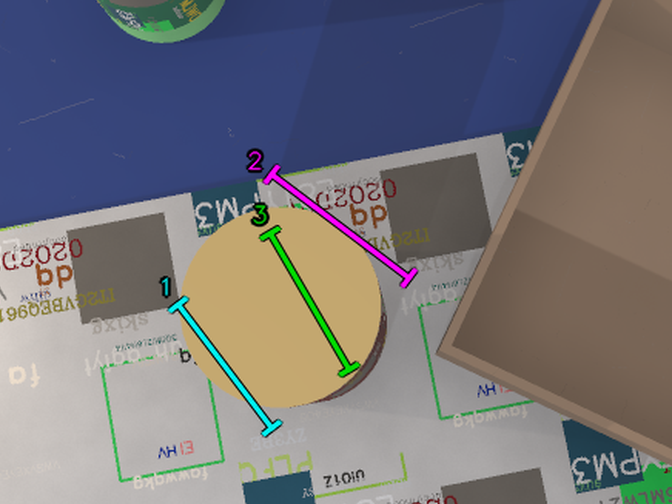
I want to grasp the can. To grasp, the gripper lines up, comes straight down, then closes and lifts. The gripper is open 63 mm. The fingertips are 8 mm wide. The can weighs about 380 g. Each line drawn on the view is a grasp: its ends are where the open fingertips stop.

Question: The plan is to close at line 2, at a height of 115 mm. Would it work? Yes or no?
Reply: No
